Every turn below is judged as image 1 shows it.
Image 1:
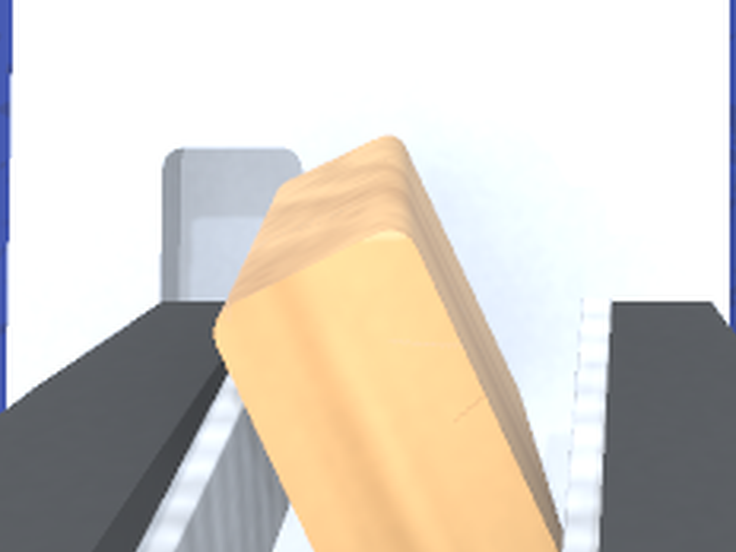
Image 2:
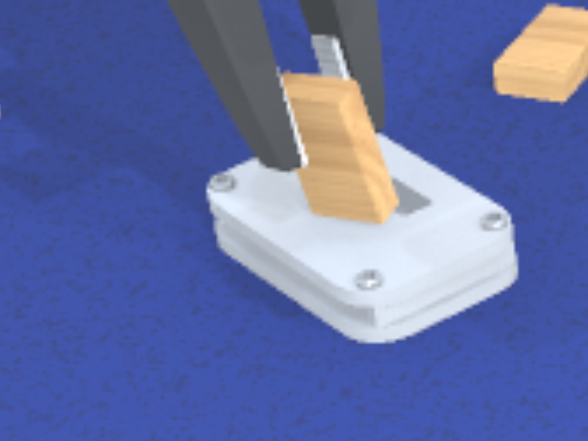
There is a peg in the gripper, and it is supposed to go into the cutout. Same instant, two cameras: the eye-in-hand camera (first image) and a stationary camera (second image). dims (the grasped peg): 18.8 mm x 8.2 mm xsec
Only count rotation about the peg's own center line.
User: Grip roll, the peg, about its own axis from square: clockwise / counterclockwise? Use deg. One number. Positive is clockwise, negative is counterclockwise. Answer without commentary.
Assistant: -25
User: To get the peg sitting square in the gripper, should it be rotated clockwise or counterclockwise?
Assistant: clockwise
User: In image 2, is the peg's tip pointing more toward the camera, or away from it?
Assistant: away
